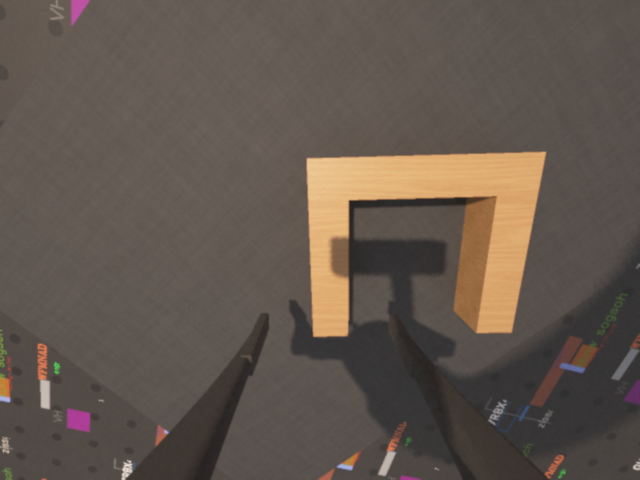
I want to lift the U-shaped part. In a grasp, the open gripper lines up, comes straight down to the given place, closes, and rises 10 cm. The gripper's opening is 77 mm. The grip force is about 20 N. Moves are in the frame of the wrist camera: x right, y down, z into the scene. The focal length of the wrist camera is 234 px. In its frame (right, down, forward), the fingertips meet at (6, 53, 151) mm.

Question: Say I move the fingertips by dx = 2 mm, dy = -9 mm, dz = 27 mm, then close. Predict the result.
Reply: It's held firmly, and lifts cleanly.

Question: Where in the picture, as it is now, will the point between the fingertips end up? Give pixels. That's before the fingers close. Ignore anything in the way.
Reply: (329, 297)

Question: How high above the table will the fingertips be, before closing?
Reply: 24 mm

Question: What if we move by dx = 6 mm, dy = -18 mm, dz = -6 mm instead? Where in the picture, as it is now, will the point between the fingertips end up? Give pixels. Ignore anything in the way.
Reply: (339, 295)

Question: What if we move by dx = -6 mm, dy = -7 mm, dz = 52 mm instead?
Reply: (319, 292)
